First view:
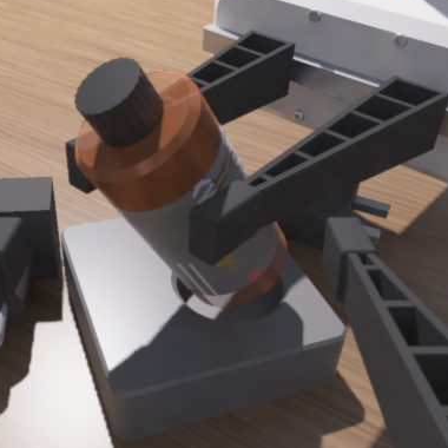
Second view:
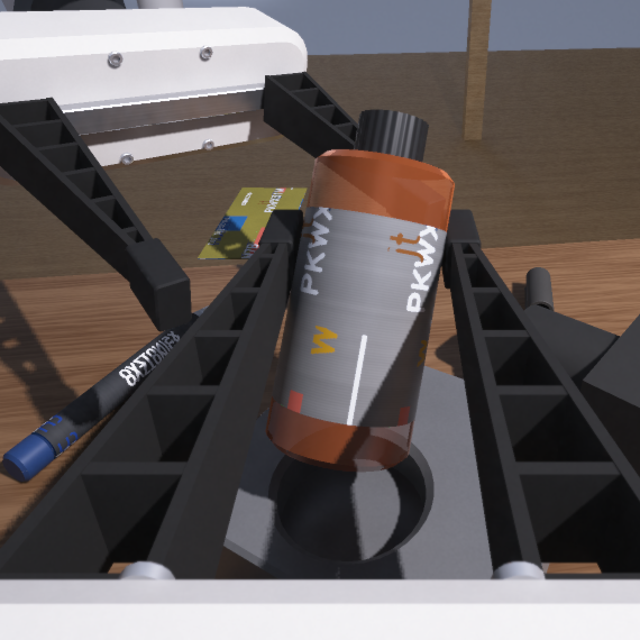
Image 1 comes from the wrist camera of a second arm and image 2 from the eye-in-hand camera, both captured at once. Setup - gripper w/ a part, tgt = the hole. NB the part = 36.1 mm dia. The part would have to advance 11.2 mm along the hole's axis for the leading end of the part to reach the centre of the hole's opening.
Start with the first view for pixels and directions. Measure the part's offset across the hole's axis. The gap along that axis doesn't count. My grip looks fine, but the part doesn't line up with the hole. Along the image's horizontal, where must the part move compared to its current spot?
To the left of it.
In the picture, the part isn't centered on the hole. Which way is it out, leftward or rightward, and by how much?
Rightward, 1.7 mm
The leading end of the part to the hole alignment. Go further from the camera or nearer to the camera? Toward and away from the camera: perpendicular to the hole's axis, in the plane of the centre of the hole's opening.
Further
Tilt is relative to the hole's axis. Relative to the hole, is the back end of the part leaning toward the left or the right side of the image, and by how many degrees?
Toward the left side, 25 degrees
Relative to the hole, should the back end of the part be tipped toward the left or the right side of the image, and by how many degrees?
Toward the right side, 25 degrees
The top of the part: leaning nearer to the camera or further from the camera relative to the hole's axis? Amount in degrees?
Nearer, 21°
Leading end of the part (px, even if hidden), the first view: (237, 262)
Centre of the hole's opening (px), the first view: (230, 279)
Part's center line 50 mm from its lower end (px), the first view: (170, 172)
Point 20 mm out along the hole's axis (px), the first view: (235, 234)
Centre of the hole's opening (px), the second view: (351, 484)
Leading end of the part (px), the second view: (336, 446)
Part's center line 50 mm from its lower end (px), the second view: (371, 249)
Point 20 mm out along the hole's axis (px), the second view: (349, 427)
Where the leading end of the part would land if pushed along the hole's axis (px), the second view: (338, 477)
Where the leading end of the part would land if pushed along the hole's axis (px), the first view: (234, 287)
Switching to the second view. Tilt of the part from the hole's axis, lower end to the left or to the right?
Left
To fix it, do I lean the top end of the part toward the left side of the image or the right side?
Left side
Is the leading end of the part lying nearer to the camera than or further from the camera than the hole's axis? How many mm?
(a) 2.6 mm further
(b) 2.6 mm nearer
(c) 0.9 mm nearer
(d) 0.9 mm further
a
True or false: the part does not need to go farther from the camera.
True
